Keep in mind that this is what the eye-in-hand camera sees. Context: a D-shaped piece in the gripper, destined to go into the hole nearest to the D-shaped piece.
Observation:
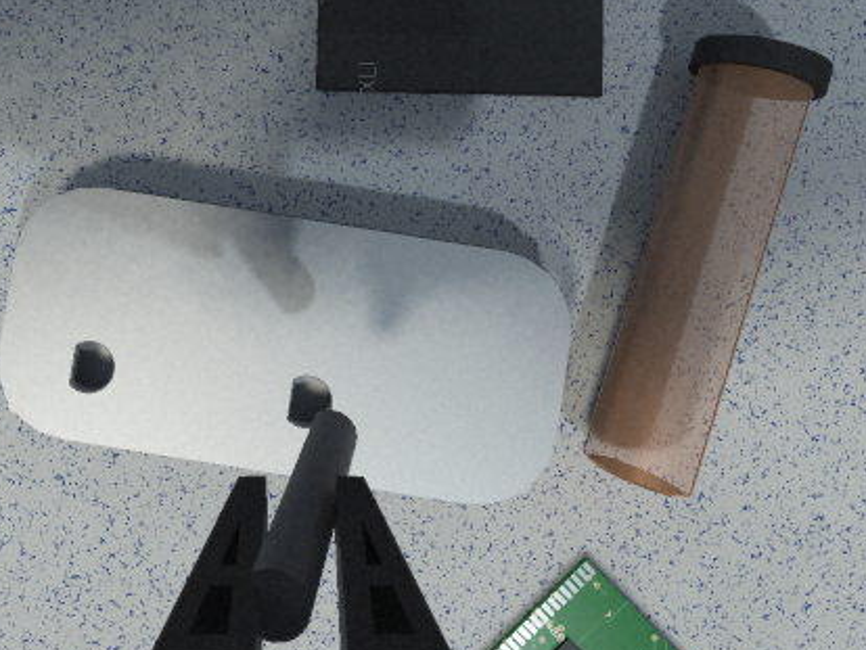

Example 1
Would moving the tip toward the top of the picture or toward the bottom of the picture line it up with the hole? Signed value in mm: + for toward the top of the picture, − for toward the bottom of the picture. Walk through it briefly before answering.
Tip at (331, 435), hole at (306, 401)
Gap along the axis ≈ 35.9 mm
Pushed straight in, it lands at (325, 389)
Its miss has a component of 12.3 px toward the top of the picture
Scale that way ≈ 4.4 px/mm
Offset = 12.3 / 4.4 = 2.8 mm
=> -2.8
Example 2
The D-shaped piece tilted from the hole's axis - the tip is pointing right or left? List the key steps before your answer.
Tip at (331, 435)
50 mm back along its center line: (276, 595)
If it were straight, that would be at (345, 550)
The difference has a component of 68.3 px left
At about 7.83 px/mm, that's 68.3 / 7.83 = 8.7 mm
Its back end leans asin(8.7 / 50) = 10° that way, so its tip points right
=> Right
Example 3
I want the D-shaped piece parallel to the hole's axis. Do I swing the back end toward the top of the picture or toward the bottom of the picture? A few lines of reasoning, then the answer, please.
Tip at (331, 435)
50 mm back along its center line: (276, 595)
If it were straight, that would be at (345, 550)
The difference has a component of 49.1 px toward the bottom of the picture
At about 7.95 px/mm, that's 49.1 / 7.95 = 6.2 mm
Its back end leans asin(6.2 / 50) = 7° that way, so its tip points toward the top of the picture
=> Up
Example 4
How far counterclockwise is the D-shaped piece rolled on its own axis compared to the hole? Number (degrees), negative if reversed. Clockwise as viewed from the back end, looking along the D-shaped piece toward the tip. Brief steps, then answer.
Across its tip, its midline runs from (310, 434) to (351, 436)
Matched to the hole, that would run from (310, 431) to (351, 439)
So it's rolled about 9° counterclockwise
=> 9
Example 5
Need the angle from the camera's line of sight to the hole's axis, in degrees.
14
